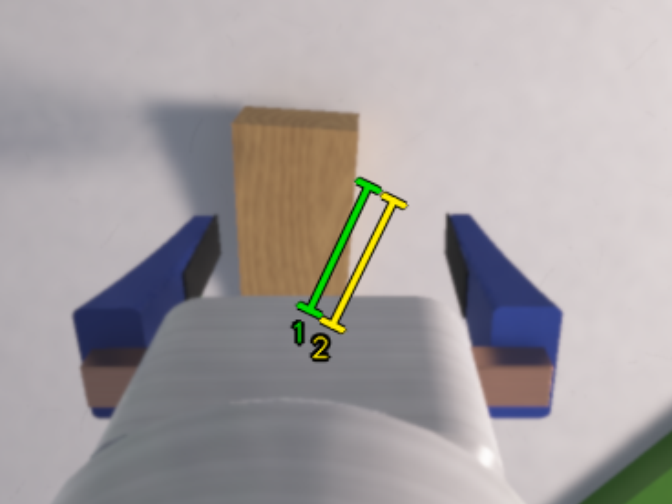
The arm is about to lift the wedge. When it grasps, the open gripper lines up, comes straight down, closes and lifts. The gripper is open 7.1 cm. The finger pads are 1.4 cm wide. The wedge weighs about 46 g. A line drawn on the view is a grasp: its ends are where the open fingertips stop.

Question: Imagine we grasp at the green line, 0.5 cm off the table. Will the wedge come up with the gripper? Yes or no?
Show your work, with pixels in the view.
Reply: Open fingertips: [309, 310] and [368, 185]
Way in: a finger hits the wedge at [353, 193].
Answer: No
